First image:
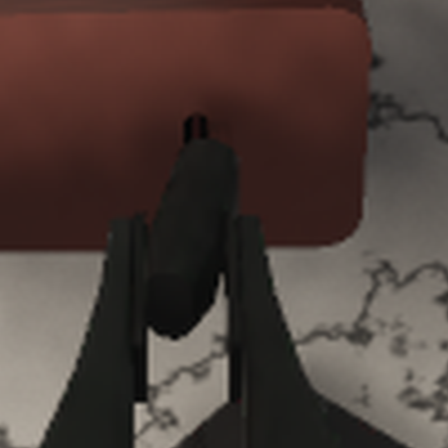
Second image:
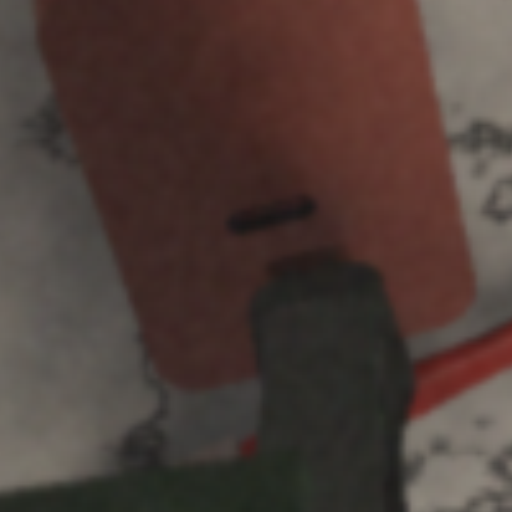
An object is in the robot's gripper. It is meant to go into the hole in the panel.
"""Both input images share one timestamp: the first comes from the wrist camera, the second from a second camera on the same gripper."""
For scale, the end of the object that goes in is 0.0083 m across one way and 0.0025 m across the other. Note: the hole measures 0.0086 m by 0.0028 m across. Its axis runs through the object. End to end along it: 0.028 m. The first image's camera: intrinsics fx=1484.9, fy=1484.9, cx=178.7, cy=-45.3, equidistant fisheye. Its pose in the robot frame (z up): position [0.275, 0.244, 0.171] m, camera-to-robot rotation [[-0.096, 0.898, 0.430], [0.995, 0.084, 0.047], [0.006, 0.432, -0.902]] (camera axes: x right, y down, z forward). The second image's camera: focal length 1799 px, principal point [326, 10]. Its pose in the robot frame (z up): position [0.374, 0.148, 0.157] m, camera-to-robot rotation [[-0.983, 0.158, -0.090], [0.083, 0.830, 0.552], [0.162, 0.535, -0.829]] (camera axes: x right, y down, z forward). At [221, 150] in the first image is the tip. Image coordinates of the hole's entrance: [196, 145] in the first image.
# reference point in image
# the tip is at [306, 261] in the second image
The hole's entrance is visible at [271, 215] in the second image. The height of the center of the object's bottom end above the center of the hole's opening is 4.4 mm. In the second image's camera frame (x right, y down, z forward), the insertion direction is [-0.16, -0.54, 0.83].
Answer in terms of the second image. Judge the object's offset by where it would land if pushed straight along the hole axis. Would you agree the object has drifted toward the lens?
No
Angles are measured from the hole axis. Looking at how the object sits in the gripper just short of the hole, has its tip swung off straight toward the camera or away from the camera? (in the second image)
Its tip has swung 12° away from the camera.
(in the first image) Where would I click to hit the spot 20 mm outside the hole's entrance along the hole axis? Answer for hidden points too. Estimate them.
[199, 250]
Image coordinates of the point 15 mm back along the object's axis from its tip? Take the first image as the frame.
[195, 227]
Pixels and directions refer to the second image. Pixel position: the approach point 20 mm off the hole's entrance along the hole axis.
[304, 366]
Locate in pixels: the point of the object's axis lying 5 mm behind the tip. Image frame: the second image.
[313, 288]
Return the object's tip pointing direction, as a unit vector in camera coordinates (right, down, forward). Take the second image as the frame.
[-0.13, -0.35, 0.93]
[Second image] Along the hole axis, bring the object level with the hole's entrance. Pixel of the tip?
[299, 231]
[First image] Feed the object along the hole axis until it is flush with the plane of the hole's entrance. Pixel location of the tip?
[220, 129]
